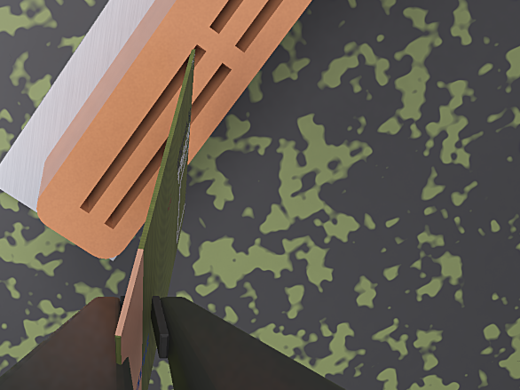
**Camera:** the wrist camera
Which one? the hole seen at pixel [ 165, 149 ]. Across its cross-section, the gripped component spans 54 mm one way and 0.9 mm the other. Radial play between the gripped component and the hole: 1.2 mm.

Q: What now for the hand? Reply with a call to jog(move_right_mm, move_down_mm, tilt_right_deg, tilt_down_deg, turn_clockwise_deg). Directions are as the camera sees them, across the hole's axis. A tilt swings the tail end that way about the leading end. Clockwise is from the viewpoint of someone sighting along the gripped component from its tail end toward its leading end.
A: jog(-4.2, 5.1, 15, -24, 34)

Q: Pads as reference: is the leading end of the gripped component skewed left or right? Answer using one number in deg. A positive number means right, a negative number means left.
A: 15
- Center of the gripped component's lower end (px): (187, 139)
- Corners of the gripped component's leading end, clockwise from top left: (191, 53), (195, 54), (184, 211), (181, 210)
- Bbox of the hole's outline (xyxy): [104, 62, 231, 229]
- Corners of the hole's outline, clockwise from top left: (222, 62), (231, 69), (113, 229), (104, 223)
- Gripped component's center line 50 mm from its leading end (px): (155, 278)
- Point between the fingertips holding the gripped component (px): (139, 306)
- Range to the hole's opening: 19.1 cm
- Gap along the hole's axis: 11.1 mm
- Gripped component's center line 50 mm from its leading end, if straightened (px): (228, 195)
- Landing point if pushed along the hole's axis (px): (181, 131)
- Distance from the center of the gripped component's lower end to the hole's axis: 6.7 mm
